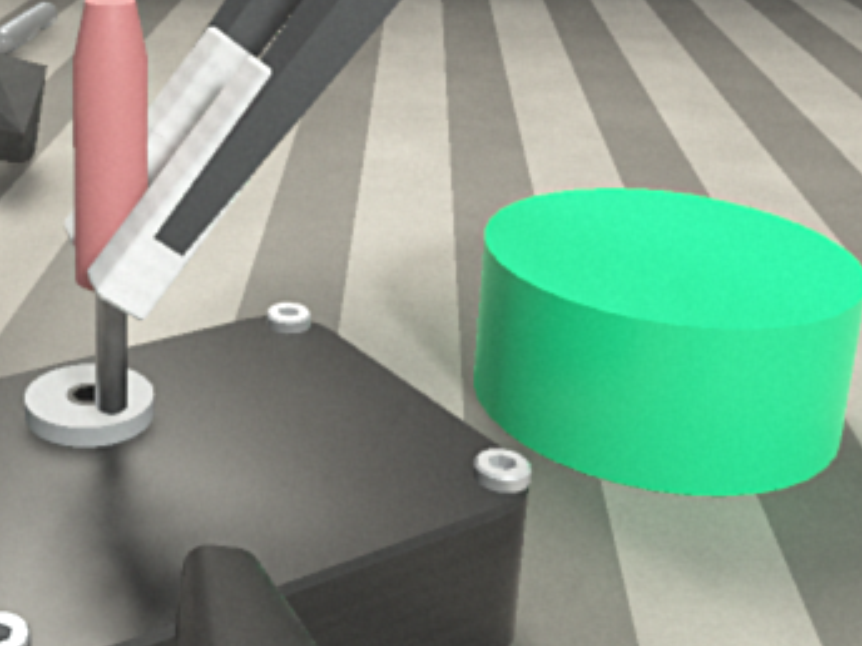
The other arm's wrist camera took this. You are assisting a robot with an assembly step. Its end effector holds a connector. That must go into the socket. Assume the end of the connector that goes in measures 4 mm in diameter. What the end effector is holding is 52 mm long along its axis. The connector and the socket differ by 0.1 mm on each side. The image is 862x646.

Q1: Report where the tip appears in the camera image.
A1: (111, 410)
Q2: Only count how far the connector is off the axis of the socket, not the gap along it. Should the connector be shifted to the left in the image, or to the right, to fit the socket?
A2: It should be shifted to the left.
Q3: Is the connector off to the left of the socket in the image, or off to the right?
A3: It's off to the right.
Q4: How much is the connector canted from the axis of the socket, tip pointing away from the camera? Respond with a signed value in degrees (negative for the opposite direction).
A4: 0.1
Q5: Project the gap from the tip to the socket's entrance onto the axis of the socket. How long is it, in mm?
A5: 1.7 mm
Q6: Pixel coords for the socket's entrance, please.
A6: (89, 394)
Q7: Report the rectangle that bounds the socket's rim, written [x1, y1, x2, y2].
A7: [73, 386, 105, 402]
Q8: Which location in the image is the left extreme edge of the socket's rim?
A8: (73, 394)
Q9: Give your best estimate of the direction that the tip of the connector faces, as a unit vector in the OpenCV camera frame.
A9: [-0.02, 0.95, 0.30]
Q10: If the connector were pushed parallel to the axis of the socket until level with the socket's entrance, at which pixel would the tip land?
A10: (111, 421)
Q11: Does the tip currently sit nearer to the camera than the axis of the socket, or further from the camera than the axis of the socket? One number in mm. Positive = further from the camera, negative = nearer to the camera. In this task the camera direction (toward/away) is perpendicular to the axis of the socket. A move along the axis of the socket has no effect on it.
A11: -7.3
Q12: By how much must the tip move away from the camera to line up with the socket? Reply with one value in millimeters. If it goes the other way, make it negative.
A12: 7.3
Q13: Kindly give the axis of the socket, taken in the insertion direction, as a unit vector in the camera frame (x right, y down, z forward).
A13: [-0.01, 0.95, 0.30]
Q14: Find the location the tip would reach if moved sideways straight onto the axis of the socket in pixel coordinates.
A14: (89, 382)
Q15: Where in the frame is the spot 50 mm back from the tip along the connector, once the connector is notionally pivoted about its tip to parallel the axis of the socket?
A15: (105, 19)
